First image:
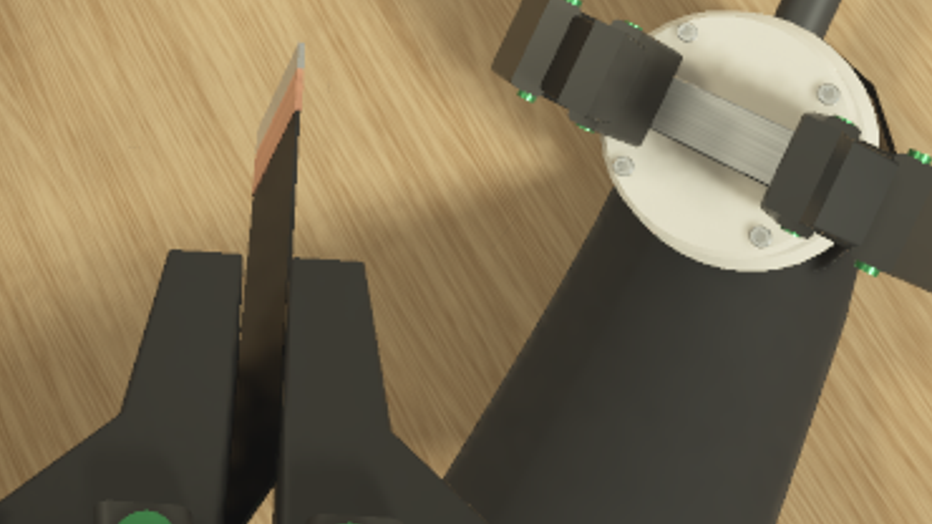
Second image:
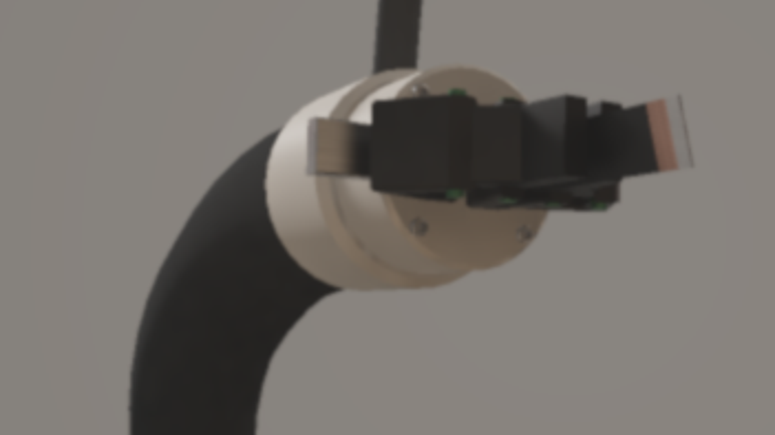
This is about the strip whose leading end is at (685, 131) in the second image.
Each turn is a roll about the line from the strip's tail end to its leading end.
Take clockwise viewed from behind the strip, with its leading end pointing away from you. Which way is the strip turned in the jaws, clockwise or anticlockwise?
Clockwise
